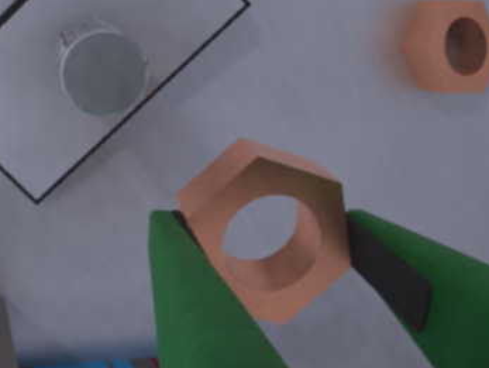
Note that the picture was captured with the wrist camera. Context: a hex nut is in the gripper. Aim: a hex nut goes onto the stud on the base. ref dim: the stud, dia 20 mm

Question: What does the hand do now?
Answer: Tilt the hex nut's rear end 4° to the right, pivoting on its leading end. Move the hex nut 33.1 mm to the left and 29.6 mm toward the top of the picture. Then guide it straight on.
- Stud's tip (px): (104, 73)
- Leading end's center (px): (253, 216)
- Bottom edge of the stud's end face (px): (103, 114)
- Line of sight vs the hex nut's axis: 23°

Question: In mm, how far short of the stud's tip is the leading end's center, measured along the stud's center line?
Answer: Hard to tell from nearly end-on: probably 2 to 19 mm. A side view would help.
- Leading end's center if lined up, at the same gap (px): (108, 79)
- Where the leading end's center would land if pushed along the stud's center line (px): (242, 203)
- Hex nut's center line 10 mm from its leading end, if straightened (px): (267, 232)
